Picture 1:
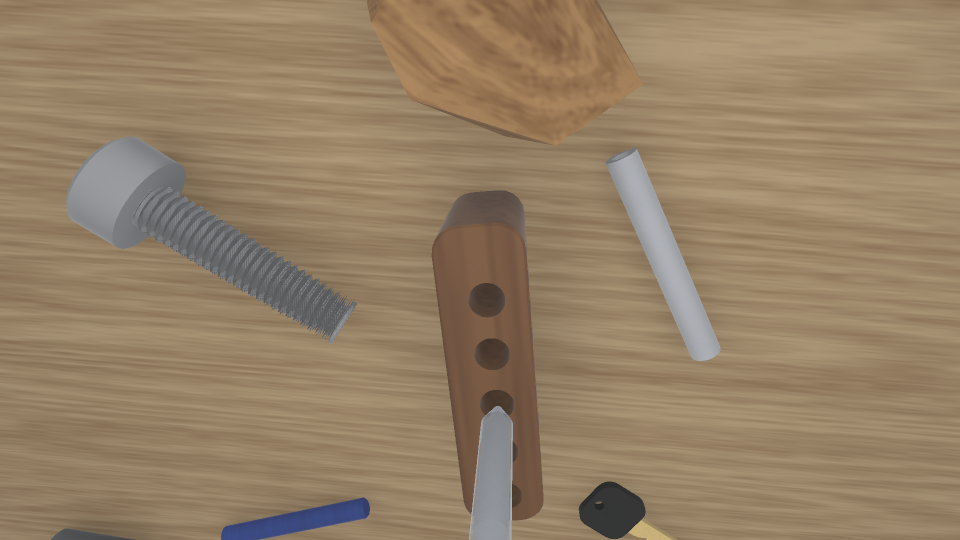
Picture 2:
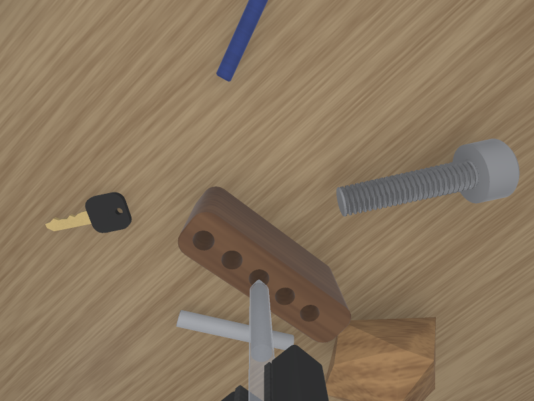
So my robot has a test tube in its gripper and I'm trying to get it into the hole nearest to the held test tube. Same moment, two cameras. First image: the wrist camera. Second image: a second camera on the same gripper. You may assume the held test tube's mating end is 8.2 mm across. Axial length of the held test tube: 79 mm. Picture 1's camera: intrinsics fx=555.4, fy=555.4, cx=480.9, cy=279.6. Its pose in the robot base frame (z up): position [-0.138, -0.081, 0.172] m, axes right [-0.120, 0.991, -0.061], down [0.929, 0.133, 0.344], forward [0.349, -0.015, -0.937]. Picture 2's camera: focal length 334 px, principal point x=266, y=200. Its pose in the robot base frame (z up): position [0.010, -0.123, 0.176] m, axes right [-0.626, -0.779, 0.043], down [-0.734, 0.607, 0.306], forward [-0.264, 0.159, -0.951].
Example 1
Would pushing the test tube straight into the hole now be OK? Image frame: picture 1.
Yes. It's lined up and straight, so push it straight in.

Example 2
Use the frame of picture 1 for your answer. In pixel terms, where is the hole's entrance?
x=497, y=404

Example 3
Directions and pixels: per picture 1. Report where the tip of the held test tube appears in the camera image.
x=497, y=409

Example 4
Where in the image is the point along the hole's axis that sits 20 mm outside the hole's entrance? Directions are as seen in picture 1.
x=494, y=451

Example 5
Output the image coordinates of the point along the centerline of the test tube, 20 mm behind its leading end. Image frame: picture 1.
x=495, y=456

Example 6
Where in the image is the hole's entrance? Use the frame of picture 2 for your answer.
x=259, y=278

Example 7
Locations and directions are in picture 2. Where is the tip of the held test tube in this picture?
x=258, y=281

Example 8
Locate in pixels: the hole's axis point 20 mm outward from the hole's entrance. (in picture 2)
x=260, y=305

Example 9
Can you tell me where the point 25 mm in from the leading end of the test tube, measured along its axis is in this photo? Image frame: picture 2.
x=260, y=317

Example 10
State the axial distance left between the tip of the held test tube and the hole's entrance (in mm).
2.2

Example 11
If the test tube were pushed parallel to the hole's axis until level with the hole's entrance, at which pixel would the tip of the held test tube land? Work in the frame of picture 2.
x=258, y=279

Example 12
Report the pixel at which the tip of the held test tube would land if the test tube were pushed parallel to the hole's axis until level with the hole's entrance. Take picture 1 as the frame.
x=498, y=404
